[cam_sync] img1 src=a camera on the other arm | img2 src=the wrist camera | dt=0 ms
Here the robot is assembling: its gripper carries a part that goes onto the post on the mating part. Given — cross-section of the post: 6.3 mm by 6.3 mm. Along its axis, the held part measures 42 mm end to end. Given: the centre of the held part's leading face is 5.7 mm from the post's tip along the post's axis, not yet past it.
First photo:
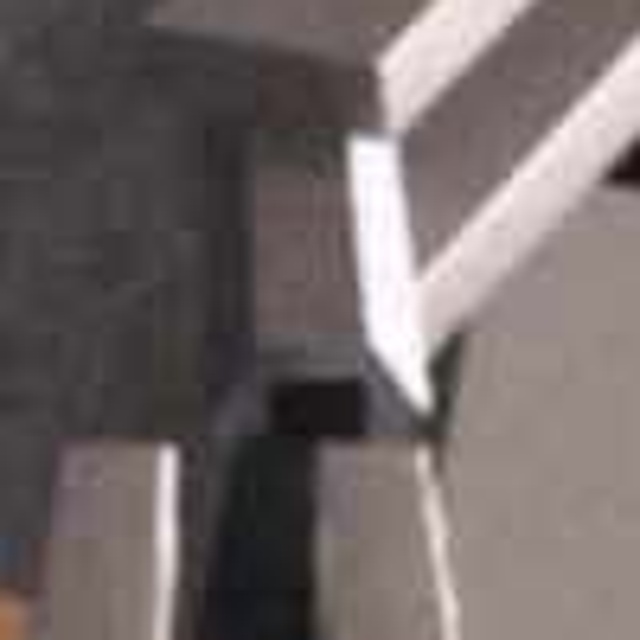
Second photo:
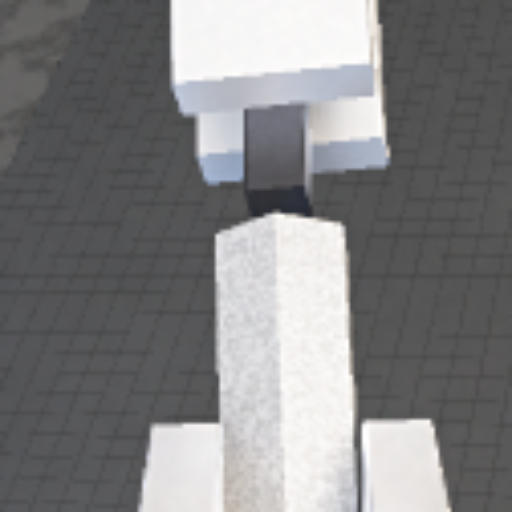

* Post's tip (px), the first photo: [285, 476]
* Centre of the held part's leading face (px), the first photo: [316, 420]
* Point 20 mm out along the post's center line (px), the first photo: [320, 303]
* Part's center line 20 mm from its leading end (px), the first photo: [304, 254]
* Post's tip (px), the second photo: [278, 206]
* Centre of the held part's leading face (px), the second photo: [282, 242]
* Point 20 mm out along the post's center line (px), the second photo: [281, 370]
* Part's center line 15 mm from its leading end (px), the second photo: [287, 379]
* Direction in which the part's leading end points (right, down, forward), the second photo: [-0.02, -0.90, 0.43]
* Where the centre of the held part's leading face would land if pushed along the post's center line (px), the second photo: [281, 198]
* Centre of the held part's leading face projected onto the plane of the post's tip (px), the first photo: [306, 473]

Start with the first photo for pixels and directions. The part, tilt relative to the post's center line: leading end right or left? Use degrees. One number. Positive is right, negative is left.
9.0

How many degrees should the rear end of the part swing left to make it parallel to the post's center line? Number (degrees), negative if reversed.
-9.0

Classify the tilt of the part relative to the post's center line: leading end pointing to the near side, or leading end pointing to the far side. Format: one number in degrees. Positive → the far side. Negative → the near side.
-1.4

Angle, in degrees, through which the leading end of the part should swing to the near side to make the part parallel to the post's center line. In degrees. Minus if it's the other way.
-1.4

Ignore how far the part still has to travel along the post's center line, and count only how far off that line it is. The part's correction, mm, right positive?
-1 mm

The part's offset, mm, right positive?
1 mm
